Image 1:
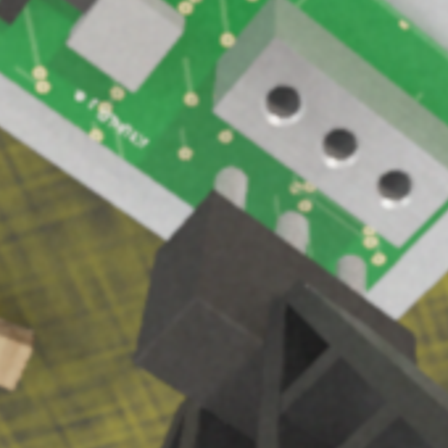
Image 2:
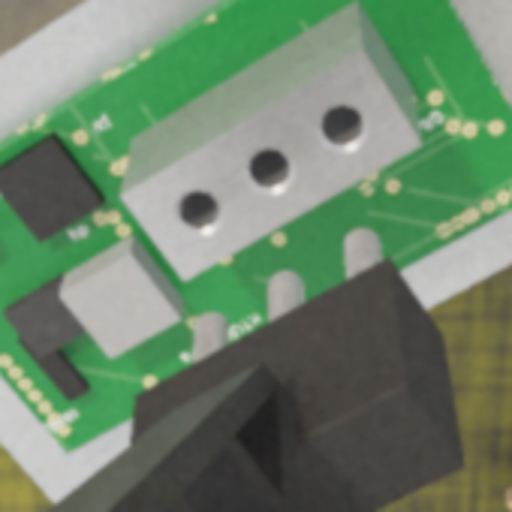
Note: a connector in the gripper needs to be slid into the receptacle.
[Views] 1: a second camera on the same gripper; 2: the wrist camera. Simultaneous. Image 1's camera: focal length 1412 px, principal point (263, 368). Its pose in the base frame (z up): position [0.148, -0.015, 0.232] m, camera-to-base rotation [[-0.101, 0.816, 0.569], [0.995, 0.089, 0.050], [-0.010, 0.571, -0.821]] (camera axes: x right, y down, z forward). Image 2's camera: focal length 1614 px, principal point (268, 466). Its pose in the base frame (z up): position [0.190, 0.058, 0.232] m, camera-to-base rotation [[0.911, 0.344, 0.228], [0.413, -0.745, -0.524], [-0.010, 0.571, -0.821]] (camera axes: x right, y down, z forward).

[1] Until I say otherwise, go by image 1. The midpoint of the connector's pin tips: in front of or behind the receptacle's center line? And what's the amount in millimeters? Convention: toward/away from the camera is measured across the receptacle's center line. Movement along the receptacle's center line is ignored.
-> 3 mm behind

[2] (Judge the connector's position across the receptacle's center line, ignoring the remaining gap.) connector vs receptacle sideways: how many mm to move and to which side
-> 5 mm, right

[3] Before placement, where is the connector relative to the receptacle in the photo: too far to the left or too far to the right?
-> It's too far to the left.

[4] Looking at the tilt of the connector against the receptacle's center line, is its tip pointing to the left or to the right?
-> right

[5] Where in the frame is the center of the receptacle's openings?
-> (340, 147)

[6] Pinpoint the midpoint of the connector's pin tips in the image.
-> (291, 225)

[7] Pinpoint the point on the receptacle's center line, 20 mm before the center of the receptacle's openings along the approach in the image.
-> (347, 238)

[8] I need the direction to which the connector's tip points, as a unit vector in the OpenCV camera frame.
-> [0.05, -0.59, 0.81]

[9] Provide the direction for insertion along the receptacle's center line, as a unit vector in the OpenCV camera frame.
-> [0.01, -0.57, 0.82]

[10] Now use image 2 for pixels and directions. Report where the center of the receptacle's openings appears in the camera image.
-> (269, 170)

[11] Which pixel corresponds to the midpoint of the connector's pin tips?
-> (285, 286)

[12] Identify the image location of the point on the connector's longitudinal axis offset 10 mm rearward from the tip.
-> (287, 347)

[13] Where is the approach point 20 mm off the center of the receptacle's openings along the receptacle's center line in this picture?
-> (267, 271)

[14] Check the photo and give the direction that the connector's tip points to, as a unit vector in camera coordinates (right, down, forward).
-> [0.00, -0.61, 0.79]

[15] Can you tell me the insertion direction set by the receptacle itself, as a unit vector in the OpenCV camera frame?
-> [0.01, -0.57, 0.82]

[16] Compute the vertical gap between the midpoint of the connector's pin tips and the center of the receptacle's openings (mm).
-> 11

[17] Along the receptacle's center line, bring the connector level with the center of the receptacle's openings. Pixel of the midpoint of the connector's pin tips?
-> (285, 229)

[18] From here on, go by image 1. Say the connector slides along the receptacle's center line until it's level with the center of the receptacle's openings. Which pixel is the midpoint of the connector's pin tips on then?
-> (291, 175)
